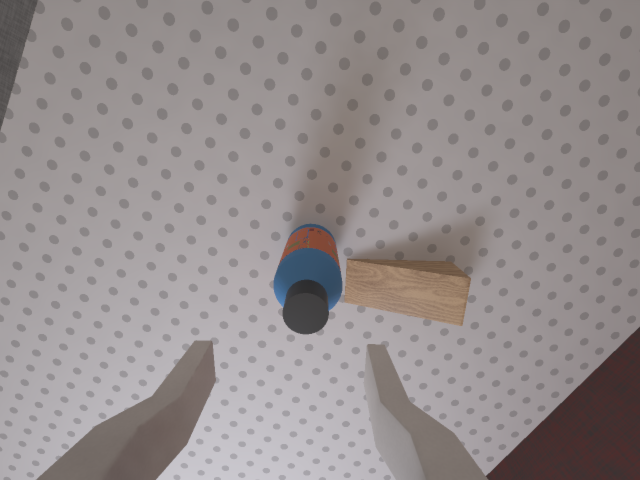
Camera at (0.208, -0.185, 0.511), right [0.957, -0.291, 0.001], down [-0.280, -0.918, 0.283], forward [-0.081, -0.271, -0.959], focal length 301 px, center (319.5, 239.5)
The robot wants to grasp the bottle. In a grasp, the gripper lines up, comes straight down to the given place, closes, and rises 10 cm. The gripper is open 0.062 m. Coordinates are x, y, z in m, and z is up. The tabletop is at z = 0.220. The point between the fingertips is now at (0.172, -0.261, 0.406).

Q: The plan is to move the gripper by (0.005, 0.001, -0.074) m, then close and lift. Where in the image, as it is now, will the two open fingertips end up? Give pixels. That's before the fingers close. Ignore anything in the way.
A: (259, 281) and (356, 283)

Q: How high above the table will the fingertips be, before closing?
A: 0.112 m

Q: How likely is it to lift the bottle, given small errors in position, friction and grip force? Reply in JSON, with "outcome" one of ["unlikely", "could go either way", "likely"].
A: {"outcome": "could go either way"}

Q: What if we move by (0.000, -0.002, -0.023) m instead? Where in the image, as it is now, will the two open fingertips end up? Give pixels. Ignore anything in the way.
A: (231, 333) and (359, 336)
